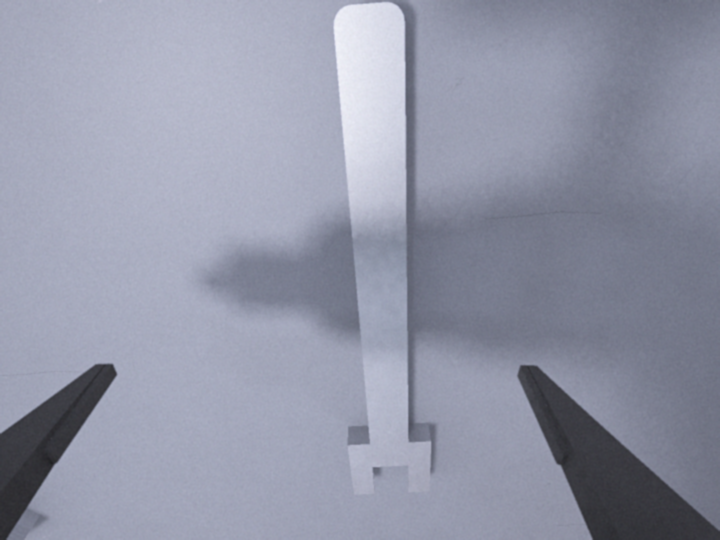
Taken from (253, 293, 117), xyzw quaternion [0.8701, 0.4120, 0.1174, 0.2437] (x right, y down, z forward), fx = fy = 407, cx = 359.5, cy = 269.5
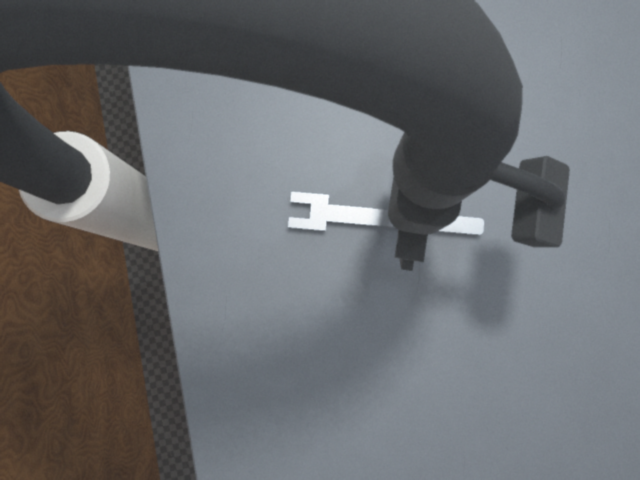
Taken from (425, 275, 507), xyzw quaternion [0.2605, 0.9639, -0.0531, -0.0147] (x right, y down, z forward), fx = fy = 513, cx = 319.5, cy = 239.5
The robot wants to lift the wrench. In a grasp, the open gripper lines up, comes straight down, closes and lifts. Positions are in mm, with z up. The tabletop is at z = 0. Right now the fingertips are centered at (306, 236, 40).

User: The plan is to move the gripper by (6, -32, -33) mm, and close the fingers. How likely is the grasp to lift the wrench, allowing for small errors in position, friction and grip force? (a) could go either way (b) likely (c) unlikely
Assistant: a

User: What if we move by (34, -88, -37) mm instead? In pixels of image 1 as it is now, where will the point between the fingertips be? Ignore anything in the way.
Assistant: (229, 442)

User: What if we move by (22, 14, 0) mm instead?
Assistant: (410, 389)

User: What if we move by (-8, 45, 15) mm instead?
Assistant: (462, 290)

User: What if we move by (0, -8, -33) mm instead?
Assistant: (307, 309)
